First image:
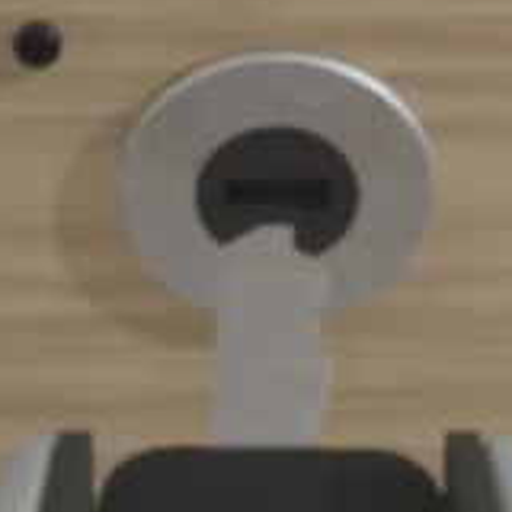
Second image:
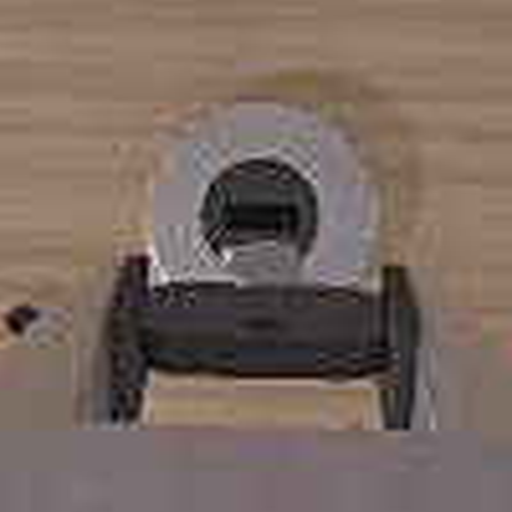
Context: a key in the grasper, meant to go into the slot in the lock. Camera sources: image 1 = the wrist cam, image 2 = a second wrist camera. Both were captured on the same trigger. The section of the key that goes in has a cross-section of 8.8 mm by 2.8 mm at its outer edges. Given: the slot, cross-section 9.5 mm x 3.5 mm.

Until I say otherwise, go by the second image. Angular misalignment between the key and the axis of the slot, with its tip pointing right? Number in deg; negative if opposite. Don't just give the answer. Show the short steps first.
Tip at [259, 252]
30 mm back along its center line: [262, 309]
If it were straight, that would be at [256, 309]
The difference has a component of 5.7 px right
At about 10.03 px/mm, that's 5.7 / 10.03 = 0.6 mm
Its rear end leans asin(0.6 / 30) = 1° that way, so its tip points left
=> -1

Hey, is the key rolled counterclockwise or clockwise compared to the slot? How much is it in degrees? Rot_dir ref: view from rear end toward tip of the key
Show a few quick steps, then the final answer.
Across its tip, its midline runs from [248, 251] to [270, 252]
Matched to the slot, that would run from [248, 251] to [270, 252]
So it's rolled about 0°
=> 0°

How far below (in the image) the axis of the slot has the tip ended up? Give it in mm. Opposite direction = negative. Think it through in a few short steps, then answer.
Tip at [259, 252], slot at [260, 217]
Gap along the axis ≈ 10.0 mm
Pushed straight in, it lands at [260, 236]
Its miss has a component of 19.5 px toward the bottom of the picture
Scale that way ≈ 7.97 px/mm
Offset = 19.5 / 7.97 = 2.4 mm
=> 2.4
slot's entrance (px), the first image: [277, 196]
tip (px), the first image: [277, 240]
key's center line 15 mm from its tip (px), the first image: [274, 358]
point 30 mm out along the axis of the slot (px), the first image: [279, 432]
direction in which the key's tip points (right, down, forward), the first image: [0.02, -0.39, 0.92]
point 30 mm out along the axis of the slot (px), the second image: [258, 265]
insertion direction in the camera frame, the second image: [-0.05, -0.10, 0.99]
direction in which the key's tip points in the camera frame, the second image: [-0.07, -0.10, 0.99]
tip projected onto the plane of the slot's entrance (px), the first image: [276, 173]
